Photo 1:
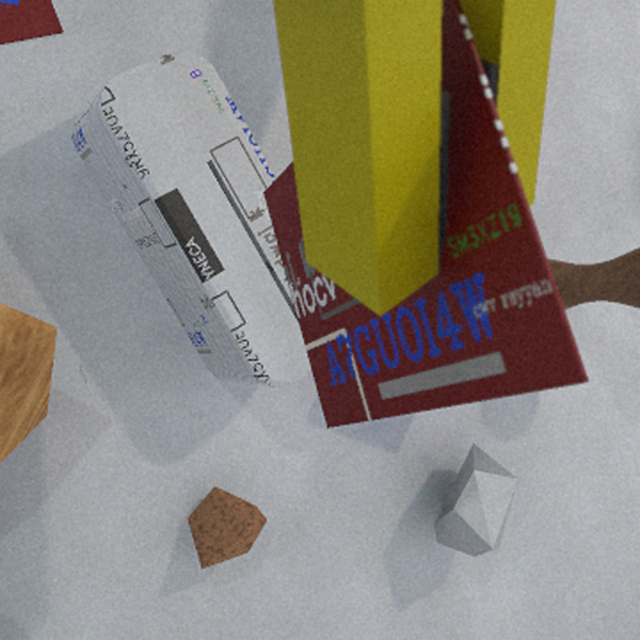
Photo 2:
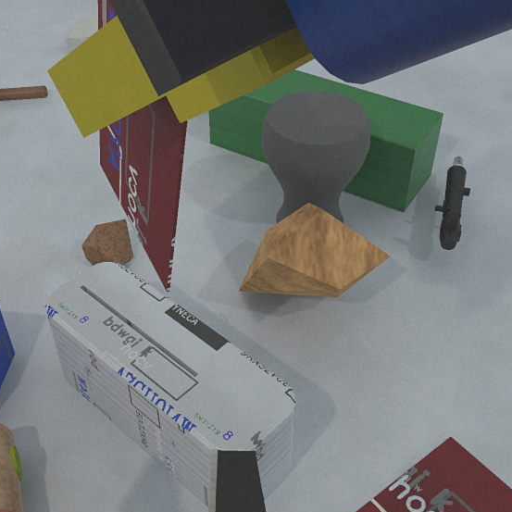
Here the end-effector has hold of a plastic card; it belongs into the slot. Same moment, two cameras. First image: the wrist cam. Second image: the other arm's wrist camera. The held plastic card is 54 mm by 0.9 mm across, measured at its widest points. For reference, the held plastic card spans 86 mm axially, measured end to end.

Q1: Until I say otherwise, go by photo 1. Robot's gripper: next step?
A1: Swing the plastic card's tail end 10° toward the bottom of the picture and 5° away from the viewer, pivoting on its leading end. Roll it 20° anticlockwise, as seen from its tail end. Move the plastic card 13.7 mm toward the top of the picture and 6.8 mm away from the viewer. Then push it straight in.

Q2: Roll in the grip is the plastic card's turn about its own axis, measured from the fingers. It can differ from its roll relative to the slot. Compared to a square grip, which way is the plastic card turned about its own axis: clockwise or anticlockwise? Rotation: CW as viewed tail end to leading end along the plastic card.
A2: Clockwise
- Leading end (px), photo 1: [295, 306]
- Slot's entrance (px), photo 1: [261, 253]
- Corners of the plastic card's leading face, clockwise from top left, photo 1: [264, 198], [268, 197], [329, 420], [325, 421]
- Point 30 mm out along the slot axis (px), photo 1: [314, 241]
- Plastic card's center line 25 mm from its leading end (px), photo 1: [338, 281]
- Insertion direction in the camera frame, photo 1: [-0.58, 0.15, 0.80]
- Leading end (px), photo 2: [132, 224]
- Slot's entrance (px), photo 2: [135, 328]
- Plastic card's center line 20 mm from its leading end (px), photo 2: [134, 176]
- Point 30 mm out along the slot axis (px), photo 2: [124, 258]
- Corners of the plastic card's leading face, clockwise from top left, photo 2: [101, 167], [104, 167], [167, 287], [164, 288]
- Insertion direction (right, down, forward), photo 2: [0.01, 0.72, 0.69]
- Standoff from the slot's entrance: 29.6 mm
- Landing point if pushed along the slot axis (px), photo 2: [142, 293]
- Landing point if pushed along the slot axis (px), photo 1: [244, 310]

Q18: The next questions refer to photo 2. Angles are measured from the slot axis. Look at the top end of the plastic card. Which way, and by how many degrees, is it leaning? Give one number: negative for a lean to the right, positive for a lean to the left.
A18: -7°

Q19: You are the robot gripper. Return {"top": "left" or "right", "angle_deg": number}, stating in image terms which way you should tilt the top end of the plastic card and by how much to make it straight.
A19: {"top": "left", "angle_deg": 7}
